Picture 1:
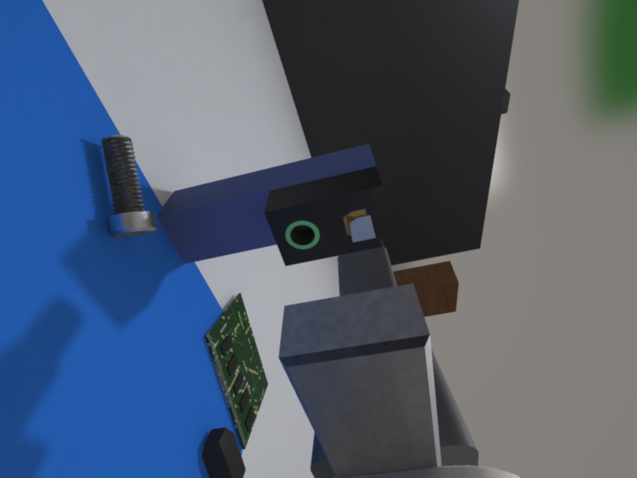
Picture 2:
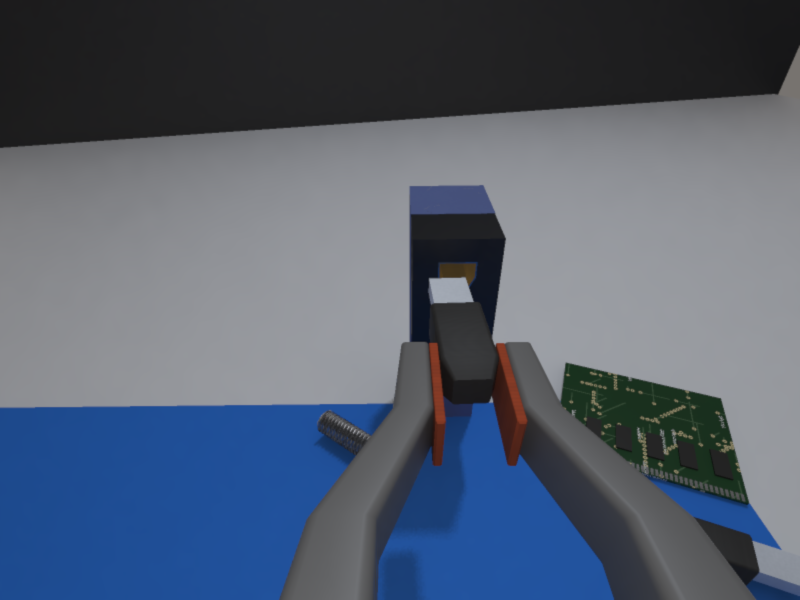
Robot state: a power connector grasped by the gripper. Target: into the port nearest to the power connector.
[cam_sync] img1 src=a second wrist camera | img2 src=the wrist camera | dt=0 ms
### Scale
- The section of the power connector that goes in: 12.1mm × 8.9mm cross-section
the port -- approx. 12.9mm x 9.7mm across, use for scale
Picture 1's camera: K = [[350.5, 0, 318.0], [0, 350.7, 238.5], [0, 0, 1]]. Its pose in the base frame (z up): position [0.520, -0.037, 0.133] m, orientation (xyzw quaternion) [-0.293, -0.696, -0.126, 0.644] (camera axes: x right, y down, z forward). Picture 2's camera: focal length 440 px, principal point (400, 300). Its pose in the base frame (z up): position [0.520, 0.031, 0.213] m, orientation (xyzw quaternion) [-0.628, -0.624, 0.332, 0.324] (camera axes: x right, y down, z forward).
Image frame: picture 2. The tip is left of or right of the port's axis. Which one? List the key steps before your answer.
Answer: Tip at (446, 289), port at (457, 275)
Gap along the axis ≈ 12.3 mm
Pushed straight in, it lands at (443, 270)
Its miss has a component of 12.5 px left
Scale that way ≈ 2.78 px/mm
Offset = 12.5 / 2.78 = 4.5 mm
Final answer: left
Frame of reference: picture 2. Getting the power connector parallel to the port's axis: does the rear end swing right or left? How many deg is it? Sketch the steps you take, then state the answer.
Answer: Tip at (446, 289)
30 mm back along its center line: (460, 346)
If it were straight, that would be at (455, 347)
The difference has a component of 5.2 px right
At about 3.57 px/mm, that's 5.2 / 3.57 = 1.5 mm
Its rear end leans asin(1.5 / 30) = 3° that way, so its tip points left
Final answer: 3° left
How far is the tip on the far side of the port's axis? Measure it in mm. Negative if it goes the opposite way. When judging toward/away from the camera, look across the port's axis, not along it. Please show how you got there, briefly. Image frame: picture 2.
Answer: Picture 2: tip at (446, 289), port at (457, 275)
Picture 1: tip at (361, 228), port at (356, 223)
Let g be the gap along the axis, d the offset away from picture 2's camera, and s the offset to the right in picture 2
s ≈ -4.5 mm
In picture 2 it looks 3.9 mm out along the axis: 0.53 g + 0.85 d + 0.02 s = 3.9
In picture 1 it looks 1.9 mm across the axis (right is positive): -0.97 d + 0.25 s = 1.9
Solving: g = 12.5 mm, d = -3.1 mm
Final answer: -3.1
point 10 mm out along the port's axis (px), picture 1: (358, 236)
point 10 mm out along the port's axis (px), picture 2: (460, 290)
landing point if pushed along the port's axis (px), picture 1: (358, 213)
